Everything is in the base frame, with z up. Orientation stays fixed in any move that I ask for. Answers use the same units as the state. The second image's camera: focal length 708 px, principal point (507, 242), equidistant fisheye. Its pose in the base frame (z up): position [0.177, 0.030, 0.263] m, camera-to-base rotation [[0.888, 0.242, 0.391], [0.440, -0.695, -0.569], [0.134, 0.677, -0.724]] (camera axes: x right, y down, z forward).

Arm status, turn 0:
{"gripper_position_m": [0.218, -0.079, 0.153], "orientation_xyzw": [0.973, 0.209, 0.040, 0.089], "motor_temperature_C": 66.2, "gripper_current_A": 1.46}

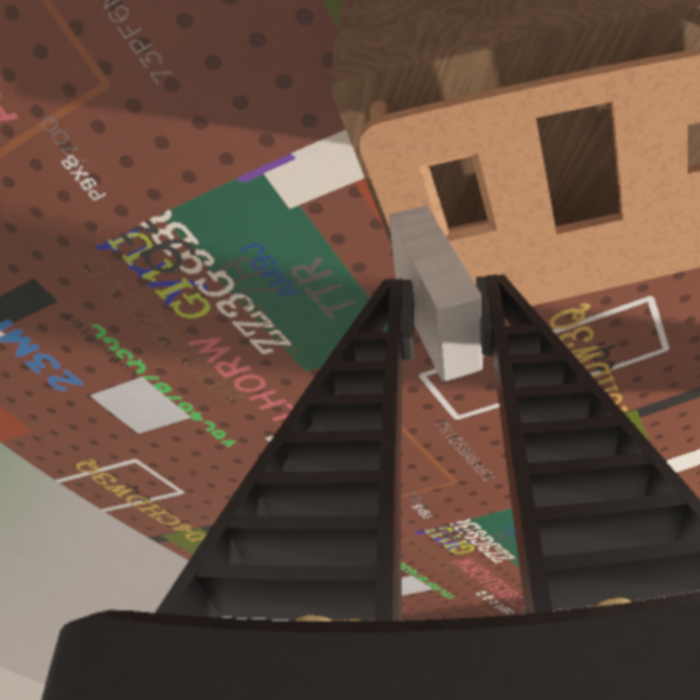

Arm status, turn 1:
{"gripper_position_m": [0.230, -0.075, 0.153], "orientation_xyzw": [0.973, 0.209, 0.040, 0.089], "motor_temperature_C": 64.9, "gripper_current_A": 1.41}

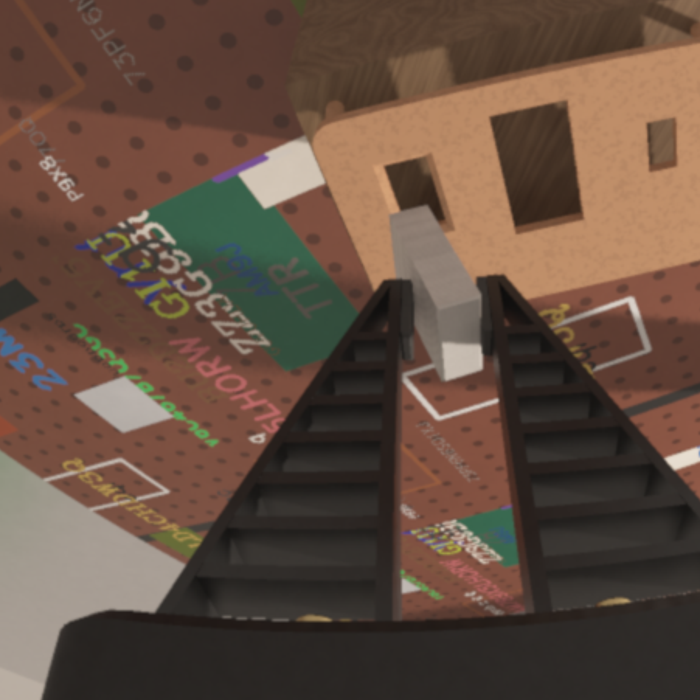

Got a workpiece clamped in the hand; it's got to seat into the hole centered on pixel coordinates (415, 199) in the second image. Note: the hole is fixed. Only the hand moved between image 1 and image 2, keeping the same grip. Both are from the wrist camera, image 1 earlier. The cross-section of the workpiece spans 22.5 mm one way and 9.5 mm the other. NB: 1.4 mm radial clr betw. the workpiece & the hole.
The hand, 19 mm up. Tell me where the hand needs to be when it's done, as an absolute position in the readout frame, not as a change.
[0.230, -0.075, 0.172]

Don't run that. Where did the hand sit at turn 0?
[0.218, -0.079, 0.153]

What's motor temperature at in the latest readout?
64.9 C

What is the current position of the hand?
[0.230, -0.075, 0.153]
